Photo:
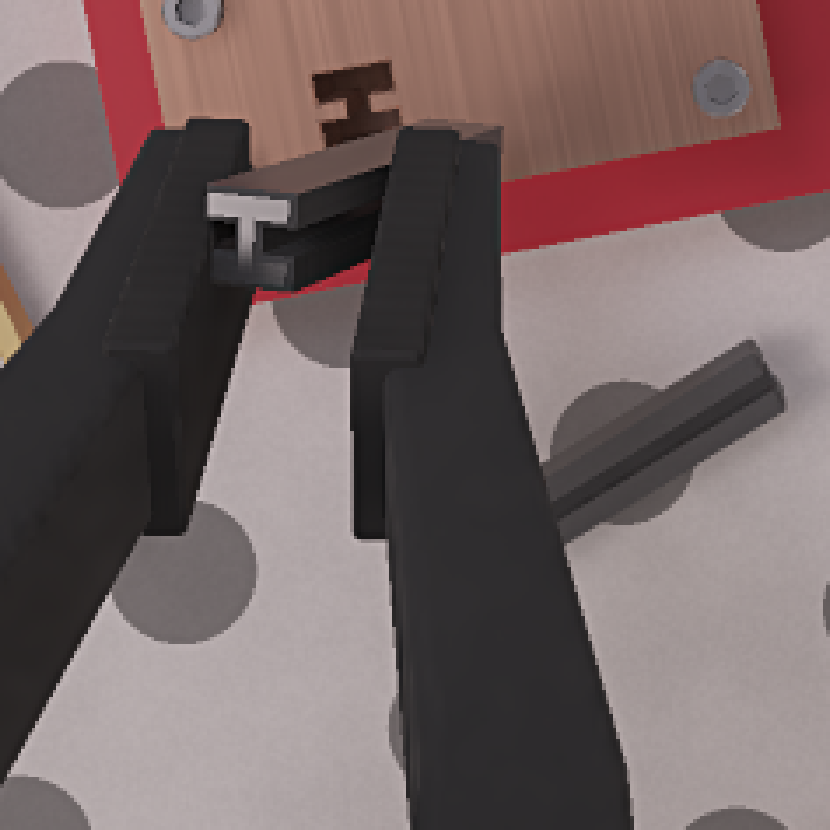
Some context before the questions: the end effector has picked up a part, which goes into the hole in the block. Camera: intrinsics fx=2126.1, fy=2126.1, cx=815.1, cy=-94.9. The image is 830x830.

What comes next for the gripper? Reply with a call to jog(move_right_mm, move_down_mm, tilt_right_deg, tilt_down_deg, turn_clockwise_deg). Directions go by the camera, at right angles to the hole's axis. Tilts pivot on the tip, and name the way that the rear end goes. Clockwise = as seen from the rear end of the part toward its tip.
jog(-12.4, -4.5, 16, 1, -14)
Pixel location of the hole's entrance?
(357,106)
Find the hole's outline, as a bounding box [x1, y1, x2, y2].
[311, 62, 403, 150]
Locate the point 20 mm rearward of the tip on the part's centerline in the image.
(385,189)
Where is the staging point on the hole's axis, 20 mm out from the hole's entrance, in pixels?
(325,131)
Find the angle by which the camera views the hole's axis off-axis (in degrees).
11
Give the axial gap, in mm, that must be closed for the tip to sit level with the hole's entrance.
Can't tell exactly from nearly end-on: about 4 to 28 mm. A side view would help.
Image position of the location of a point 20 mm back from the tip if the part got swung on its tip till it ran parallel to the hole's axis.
(442,192)
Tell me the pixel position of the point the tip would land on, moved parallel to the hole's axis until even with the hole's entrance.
(475,147)
